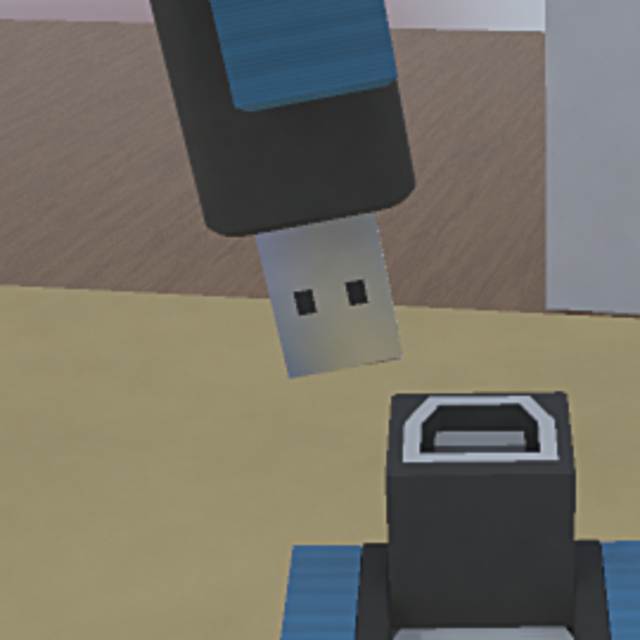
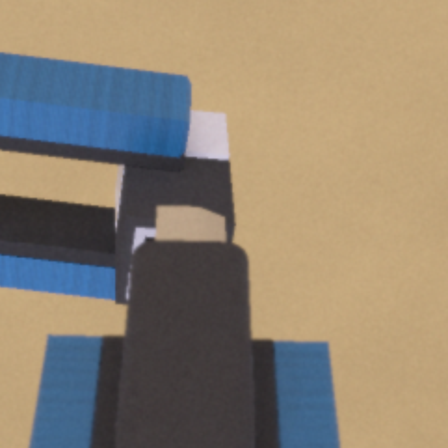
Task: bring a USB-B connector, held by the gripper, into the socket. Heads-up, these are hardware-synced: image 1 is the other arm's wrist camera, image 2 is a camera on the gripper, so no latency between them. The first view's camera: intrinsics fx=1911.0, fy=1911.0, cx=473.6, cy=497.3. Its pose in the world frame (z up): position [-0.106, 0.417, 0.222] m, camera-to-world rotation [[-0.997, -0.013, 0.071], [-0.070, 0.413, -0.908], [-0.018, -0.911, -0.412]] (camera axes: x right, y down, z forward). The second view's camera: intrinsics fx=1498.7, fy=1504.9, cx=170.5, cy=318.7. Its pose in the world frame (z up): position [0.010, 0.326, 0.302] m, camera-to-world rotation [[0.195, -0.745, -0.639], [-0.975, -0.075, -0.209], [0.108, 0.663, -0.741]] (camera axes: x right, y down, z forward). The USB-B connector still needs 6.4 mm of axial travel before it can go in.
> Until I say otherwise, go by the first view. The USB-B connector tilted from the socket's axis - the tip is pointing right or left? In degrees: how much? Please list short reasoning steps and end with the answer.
Tip at (343, 346)
10 mm back along its center line: (315, 217)
If it were straight, that would be at (336, 212)
The difference has a component of 20.6 px left
At about 14.79 px/mm, that's 20.6 / 14.79 = 1.4 mm
Its back end leans asin(1.4 / 10) = 8° that way, so its tip points right
=> Right, 8 degrees
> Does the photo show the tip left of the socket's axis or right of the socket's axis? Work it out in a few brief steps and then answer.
Tip at (343, 346), socket at (479, 428)
Gap along the axis ≈ 6.4 mm
Pushed straight in, it lands at (347, 427)
Its miss has a component of 131.8 px left
Scale that way ≈ 13.91 px/mm
Offset = 131.8 / 13.91 = 9.5 mm
=> Left
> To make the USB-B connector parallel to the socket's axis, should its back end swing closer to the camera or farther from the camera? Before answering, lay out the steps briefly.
If it were straight, the USB-B connector would be seen about 66° from end-on
It's seen about 63° from end-on
Its back end leans 66 - 63 = 3° closer to the camera, so its tip points farther from the camera
=> Farther
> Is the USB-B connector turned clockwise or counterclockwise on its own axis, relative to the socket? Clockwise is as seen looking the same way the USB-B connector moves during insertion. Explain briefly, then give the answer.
Across its tip, its midline runs from (287, 357) to (399, 335)
Matched to the socket, that would run from (287, 354) to (399, 338)
So it's rolled about 6° counterclockwise
=> Counterclockwise
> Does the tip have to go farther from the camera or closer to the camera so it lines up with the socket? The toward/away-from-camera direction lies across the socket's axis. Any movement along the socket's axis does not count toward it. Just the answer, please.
Closer
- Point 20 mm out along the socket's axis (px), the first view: (475, 161)
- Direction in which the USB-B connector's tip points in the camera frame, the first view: [0.15, 0.83, 0.54]
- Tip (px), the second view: (190, 238)
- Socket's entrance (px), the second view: (174, 267)
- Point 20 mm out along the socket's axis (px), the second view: (179, 388)
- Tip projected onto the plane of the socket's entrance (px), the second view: (188, 202)
